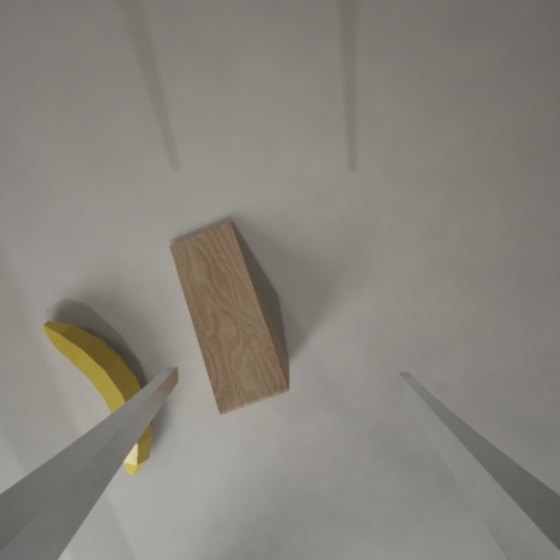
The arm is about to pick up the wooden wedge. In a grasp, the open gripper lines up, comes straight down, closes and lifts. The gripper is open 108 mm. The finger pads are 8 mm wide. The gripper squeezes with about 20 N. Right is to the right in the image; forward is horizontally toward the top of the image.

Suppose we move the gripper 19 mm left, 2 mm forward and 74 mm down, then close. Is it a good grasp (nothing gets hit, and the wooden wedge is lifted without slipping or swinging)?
Yes.
